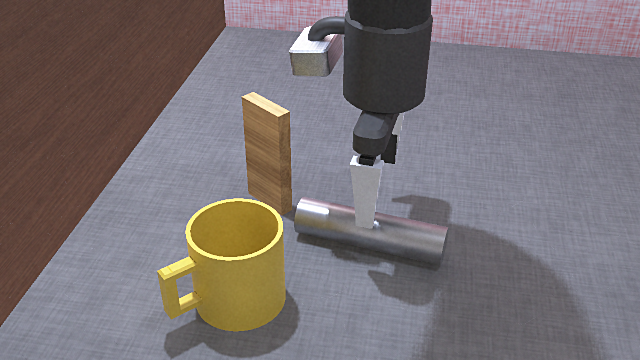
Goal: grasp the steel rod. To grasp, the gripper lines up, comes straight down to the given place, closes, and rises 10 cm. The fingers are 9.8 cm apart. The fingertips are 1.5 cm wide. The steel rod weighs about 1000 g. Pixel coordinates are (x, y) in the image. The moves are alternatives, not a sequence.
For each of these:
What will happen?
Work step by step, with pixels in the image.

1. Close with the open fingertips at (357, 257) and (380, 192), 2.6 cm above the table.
Way in: clear.
The fingers overlap it by 0.9 cm from their tips.
They meet a corner or a slope.
That's too steep for friction to hold.
Answer: It slips out of the fingers as they lift.

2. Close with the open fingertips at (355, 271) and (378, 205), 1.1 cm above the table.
Way in: clear.
The fingers overlap it by 2.4 cm from their tips.
Width at the pads: 3.5 cm
Once gripped, the pads press on it head-on.
Weight: about 1000 g
Center of mass: (370, 230), 0.3 cm horizontally from the middle of where it's gripped
The pads can hold that.
Answer: It's held firmly, and lifts cleanly.

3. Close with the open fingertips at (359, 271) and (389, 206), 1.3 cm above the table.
Way in: clear.
The fingers overlap it by 2.2 cm from their tips.
Width at the pads: 3.4 cm
Once gripped, the pads press on it head-on.
Weight: about 1000 g
Center of mass: (370, 230), 0.6 cm horizontally from the middle of where it's gripped
The pads can hold that.
Answer: It's held firmly, and lifts cleanly.

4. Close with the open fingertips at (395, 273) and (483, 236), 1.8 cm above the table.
Way in: clear.
The fingers overlap it by 1.6 cm from their tips.
They meet a corner or a slope.
That's too steep for friction to hold.
Answer: It slips out as the fingers close.

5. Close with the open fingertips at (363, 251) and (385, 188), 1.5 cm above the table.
Way in: clear.
The fingers overlap it by 2.0 cm from their tips.
Width at the pads: 3.4 cm
Once gripped, the pads press on it head-on.
Weight: about 1000 g
Center of mass: (370, 230), 0.0 cm horizontally from the middle of where it's gripped
The pads can hold that.
Answer: It's held firmly, and lifts cleanly.
